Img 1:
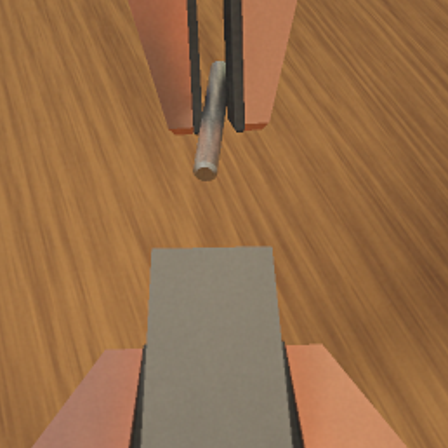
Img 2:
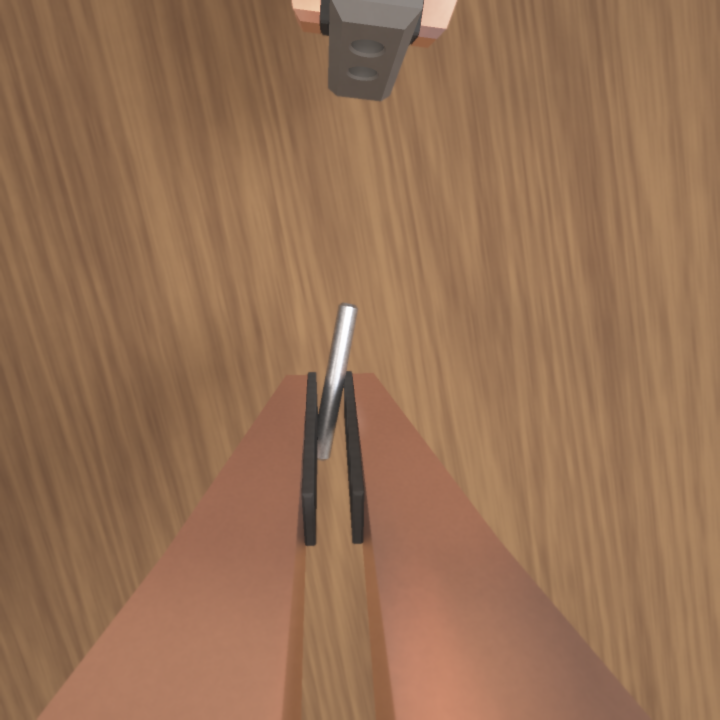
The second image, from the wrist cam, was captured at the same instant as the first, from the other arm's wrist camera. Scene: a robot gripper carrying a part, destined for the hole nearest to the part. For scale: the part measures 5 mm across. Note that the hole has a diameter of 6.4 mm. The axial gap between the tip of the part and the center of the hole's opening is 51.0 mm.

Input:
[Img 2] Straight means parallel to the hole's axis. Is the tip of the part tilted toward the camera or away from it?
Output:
away
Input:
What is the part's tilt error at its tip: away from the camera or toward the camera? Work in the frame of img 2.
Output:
The tip is off by 3° away from the camera.
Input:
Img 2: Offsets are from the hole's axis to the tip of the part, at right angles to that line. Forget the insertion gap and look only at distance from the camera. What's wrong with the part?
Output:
Too far from the camera.
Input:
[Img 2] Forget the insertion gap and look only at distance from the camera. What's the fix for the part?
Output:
Move it toward the camera.
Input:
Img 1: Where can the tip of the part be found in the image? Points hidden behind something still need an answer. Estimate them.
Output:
(204, 174)
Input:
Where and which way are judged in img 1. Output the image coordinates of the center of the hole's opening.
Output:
(216, 356)
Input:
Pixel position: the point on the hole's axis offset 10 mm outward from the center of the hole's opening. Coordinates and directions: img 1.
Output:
(215, 312)
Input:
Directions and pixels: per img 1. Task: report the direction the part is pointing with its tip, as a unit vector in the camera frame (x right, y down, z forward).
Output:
[-0.07, 0.75, -0.65]
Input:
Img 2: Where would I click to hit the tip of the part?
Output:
(348, 303)
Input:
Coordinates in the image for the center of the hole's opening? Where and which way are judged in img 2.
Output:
(362, 73)
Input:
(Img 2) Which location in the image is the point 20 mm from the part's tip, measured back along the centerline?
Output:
(334, 383)
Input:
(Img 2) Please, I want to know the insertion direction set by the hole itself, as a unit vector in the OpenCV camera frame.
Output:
[0.09, -0.98, -0.18]
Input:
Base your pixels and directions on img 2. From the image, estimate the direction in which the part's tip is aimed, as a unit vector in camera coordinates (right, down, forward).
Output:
[0.19, -0.97, -0.12]
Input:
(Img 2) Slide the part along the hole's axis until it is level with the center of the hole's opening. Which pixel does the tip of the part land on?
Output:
(368, 76)
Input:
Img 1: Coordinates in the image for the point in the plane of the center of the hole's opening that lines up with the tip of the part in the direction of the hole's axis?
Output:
(207, 360)
